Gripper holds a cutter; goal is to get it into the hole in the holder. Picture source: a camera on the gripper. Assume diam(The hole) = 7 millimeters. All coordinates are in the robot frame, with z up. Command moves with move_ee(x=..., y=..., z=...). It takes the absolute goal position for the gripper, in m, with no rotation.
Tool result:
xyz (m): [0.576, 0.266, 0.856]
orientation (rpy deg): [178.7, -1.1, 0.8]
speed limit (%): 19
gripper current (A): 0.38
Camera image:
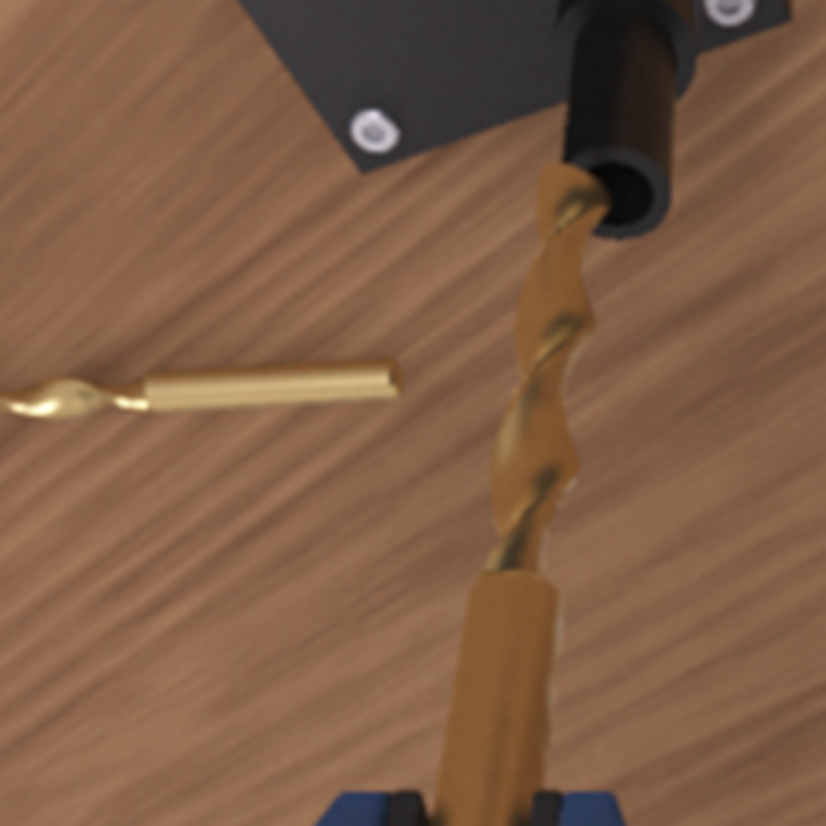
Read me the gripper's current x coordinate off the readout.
0.576

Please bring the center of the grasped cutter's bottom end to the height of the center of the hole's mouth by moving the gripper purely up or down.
move_ee(x=0.576, y=0.266, z=0.853)
